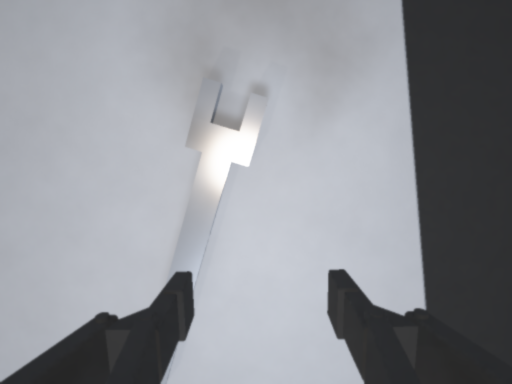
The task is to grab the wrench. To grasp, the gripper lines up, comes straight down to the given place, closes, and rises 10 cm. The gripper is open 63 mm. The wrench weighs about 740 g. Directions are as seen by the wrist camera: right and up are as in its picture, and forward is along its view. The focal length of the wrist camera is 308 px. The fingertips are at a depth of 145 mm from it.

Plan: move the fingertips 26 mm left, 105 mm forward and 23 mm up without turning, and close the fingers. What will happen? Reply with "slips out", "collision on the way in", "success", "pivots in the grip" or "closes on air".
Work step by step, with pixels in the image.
Open fingertips: [187, 222] and [265, 221]
Their height above the table: 6 mm
Way in: a finger hits the wrench at [184, 238].
Answer: collision on the way in
